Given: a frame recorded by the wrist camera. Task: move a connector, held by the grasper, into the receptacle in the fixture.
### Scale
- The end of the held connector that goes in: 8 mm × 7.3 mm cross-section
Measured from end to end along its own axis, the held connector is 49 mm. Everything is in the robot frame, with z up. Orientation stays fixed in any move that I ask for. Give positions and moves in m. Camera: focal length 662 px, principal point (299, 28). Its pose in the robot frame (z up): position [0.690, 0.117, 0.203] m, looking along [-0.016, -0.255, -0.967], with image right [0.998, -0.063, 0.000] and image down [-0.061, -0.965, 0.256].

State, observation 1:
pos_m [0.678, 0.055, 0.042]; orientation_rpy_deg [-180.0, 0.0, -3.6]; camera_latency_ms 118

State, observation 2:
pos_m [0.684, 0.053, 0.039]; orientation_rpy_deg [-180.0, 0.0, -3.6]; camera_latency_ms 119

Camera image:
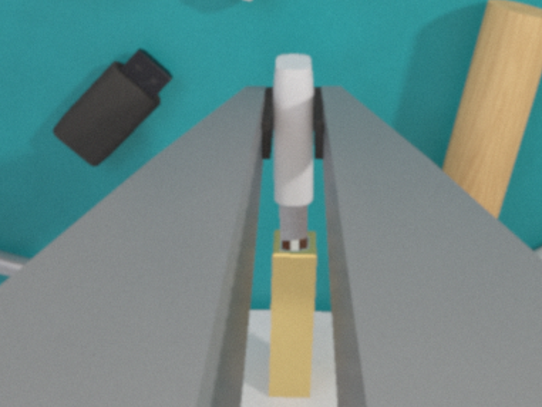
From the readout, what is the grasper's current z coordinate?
0.039
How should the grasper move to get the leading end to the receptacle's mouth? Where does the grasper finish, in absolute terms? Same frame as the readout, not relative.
[0.684, 0.046, 0.032]
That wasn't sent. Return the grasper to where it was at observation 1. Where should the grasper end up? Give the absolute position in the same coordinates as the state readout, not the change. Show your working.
Now at [0.684, 0.053, 0.039]
Move by [-0.006, 0.002, 0.003]
x: 0.684 - 0.006 = 0.678
y: 0.053 + 0.002 = 0.055
z: 0.039 + 0.003 = 0.042
Answer: [0.678, 0.055, 0.042]
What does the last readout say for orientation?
[-180.0, 0.0, -3.6]
